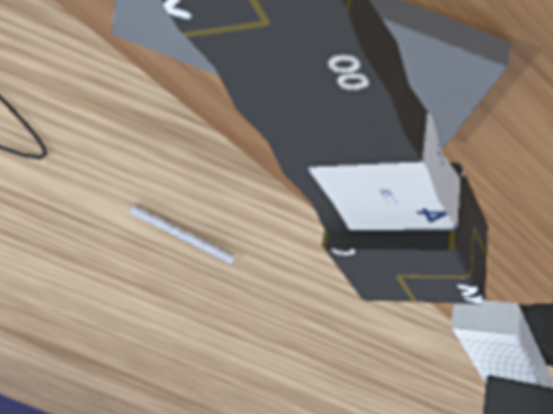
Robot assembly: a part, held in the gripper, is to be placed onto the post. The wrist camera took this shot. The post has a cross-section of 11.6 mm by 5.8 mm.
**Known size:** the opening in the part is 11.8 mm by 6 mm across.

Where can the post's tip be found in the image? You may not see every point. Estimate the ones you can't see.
(484, 316)
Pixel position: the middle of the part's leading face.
(424, 261)
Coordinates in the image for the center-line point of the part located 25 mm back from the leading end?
(373, 174)
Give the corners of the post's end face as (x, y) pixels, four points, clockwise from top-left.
(454, 297), (519, 303), (517, 336), (450, 328)
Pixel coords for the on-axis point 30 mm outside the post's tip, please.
(440, 233)
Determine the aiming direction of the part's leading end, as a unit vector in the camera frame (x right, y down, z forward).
[0.40, 0.65, 0.64]
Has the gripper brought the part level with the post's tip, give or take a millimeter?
no
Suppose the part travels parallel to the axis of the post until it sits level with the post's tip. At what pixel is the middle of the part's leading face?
(465, 330)
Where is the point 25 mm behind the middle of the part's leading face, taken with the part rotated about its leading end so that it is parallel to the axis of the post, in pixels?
(373, 174)
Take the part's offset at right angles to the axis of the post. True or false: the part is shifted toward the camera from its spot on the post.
True
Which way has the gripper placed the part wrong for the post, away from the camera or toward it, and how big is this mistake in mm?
Toward the camera, 0.6 mm.
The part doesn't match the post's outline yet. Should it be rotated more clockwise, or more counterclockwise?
It should be rotated more clockwise.
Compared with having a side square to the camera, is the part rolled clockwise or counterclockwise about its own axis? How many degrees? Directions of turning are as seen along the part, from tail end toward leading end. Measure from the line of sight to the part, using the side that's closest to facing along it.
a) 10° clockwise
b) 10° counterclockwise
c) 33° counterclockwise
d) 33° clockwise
d
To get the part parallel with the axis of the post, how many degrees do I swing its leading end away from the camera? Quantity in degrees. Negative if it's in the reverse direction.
0
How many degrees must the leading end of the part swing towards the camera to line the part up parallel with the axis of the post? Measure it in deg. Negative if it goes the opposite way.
0
